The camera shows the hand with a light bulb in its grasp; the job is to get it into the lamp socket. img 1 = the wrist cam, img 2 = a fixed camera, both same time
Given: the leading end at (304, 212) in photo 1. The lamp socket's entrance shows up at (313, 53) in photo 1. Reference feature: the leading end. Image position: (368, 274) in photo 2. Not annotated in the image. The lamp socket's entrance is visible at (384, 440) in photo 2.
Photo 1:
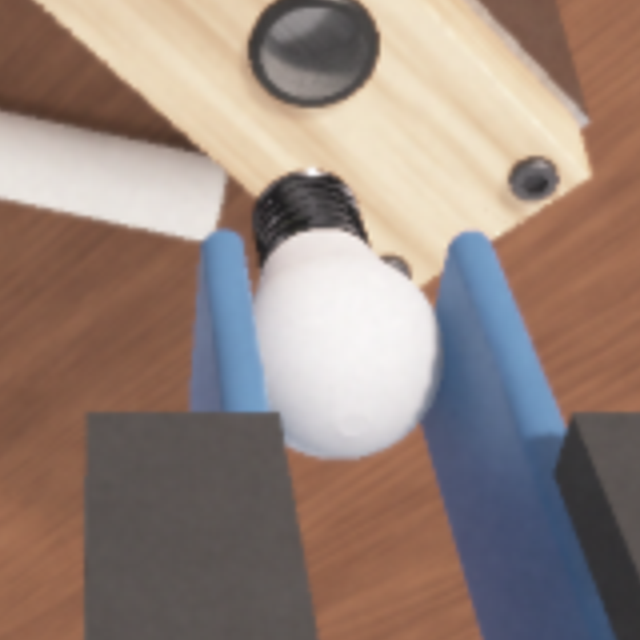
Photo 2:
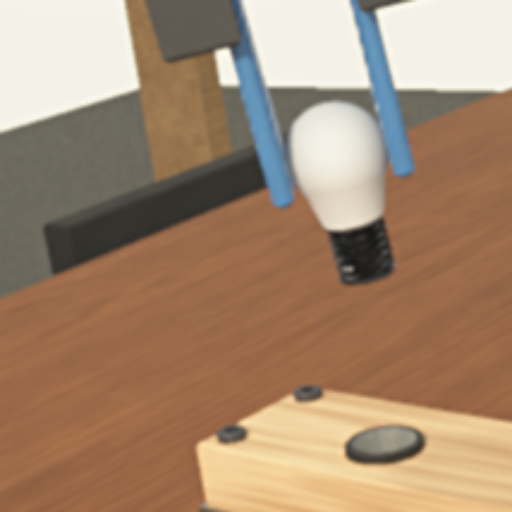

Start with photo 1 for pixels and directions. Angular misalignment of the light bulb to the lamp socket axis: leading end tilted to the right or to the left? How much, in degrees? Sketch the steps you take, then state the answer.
Leading end at (304, 212)
30 mm back along its center line: (345, 391)
If it were straight, that would be at (304, 398)
The difference has a component of 41.6 px to the right
At about 10.84 px/mm, that's 41.6 / 10.84 = 3.8 mm
Its rear end leans asin(3.8 / 30) = 7° that way, so its leading end points to the left
=> 7° left

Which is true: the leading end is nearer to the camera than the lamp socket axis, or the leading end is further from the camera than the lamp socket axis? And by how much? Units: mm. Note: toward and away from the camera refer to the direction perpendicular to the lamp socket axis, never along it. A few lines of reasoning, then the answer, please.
Photo 1: leading end at (304, 212), lamp socket at (313, 53)
Photo 2: leading end at (368, 274), lamp socket at (384, 440)
Let g be the gap along the axis, d the offset away from photo 1's camera, and s the offset to the right in photo 1
s ≈ -1.2 mm
In photo 1 it looks 17.0 mm out along the axis: 0.49 g + 0.87 d + 0.01 s = 17.0
In photo 2 it looks 32.5 mm out along the axis: 0.93 g + 0.38 d - 0.05 s = 32.5
Solving: g = 34.9 mm, d = -0.1 mm
=> 0.1 mm nearer
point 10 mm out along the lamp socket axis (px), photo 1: (314, 94)
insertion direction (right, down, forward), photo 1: [0.12, -0.65, 0.75]
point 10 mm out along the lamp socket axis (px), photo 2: (378, 394)
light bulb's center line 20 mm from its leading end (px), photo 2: (342, 178)
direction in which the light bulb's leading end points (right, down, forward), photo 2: [0.22, 0.88, 0.42]
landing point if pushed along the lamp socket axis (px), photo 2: (390, 439)
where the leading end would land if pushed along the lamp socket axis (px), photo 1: (304, 52)
